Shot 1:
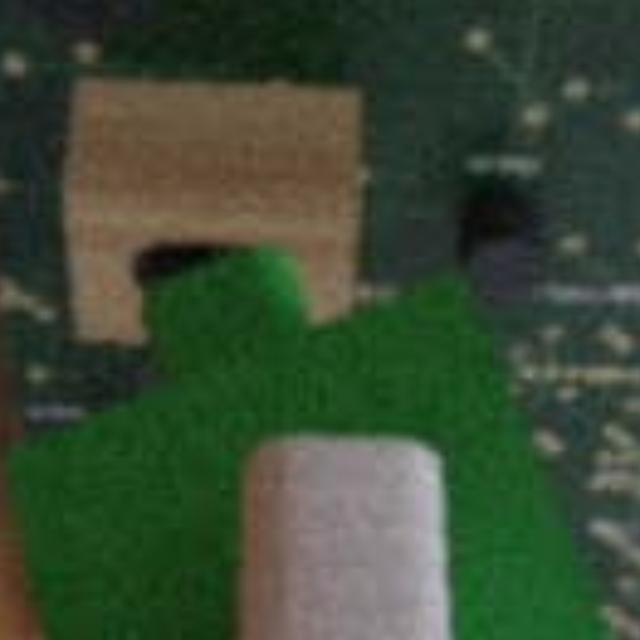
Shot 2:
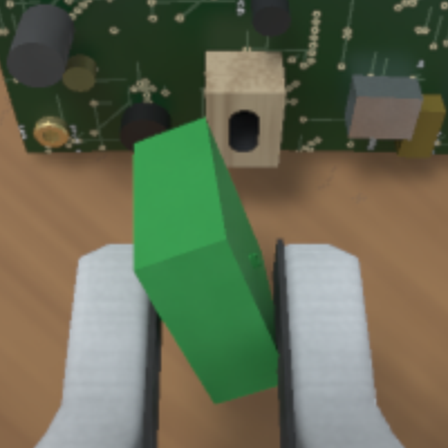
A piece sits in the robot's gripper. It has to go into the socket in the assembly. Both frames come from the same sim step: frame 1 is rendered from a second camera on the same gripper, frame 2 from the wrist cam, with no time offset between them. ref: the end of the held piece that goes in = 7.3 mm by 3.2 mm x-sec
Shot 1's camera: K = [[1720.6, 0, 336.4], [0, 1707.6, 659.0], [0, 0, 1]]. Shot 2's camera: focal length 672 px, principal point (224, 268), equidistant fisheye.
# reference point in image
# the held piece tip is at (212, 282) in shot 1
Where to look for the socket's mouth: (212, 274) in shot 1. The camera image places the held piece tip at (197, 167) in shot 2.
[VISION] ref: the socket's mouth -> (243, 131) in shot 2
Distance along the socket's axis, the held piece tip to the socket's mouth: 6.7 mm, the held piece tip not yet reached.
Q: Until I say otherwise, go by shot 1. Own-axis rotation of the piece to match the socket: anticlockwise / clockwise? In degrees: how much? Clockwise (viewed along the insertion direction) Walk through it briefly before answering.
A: Across its tip, its midline runs from (140, 311) to (285, 253)
Matched to the socket, that would run from (135, 296) to (288, 269)
So it's rolled about 19° anticlockwise
So: 19° clockwise
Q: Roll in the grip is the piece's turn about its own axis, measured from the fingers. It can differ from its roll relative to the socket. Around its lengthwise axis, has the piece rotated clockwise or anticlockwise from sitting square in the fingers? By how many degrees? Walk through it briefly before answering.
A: Across its tip, its midline runs from (140, 311) to (285, 253)
Square in the fingers, that would run from (135, 295) to (288, 269)
So it's rolled about 20° anticlockwise
So: 20° anticlockwise
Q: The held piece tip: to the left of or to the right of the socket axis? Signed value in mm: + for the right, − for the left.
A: 0.0
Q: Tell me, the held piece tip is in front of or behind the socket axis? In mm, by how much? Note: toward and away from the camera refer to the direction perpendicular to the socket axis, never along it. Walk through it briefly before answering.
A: Shot 1: tip at (212, 282), socket at (212, 274)
Shot 2: tip at (197, 167), socket at (243, 131)
Let g be the gap along the axis, d the offset away from shot 1's camera, and s the offset to the right in shot 1
s ≈ 0.0 mm
In shot 1 it looks 0.4 mm out along the axis: 0.7 g + 0.71 d = 0.4
In shot 2 it looks -6.1 mm across the axis (right is positive): 1.0 d + 0.09 s = -6.1
Solving: g = 6.8 mm, d = -6.1 mm
So: 6.1 mm in front
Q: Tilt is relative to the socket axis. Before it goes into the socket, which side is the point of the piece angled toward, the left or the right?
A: It's angled toward the left.
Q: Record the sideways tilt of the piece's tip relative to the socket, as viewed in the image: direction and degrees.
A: Left, 16°
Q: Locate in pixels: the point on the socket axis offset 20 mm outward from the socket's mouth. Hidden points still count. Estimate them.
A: (197, 593)
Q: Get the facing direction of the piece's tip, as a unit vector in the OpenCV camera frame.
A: [-0.28, -0.86, 0.43]
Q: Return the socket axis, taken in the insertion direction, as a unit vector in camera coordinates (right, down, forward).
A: [-0.01, -0.84, 0.54]
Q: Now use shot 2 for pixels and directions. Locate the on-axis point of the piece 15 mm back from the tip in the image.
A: (207, 239)
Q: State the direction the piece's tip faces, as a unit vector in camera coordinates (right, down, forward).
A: [-0.10, -0.65, 0.75]
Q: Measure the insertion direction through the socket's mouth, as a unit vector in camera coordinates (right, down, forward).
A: [-0.01, -0.84, 0.54]
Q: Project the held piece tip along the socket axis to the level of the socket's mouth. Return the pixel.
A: (198, 130)
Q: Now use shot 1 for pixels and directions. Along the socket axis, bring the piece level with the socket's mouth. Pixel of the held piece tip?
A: (217, 181)
